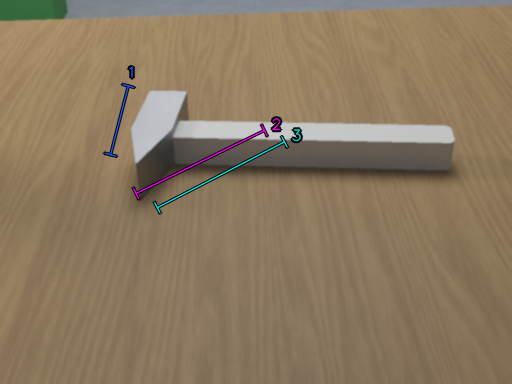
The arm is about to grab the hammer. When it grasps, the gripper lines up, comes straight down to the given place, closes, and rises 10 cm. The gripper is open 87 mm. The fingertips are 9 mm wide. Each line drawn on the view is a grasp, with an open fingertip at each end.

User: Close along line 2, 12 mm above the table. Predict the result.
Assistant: A finger hits the hammer on the way in.
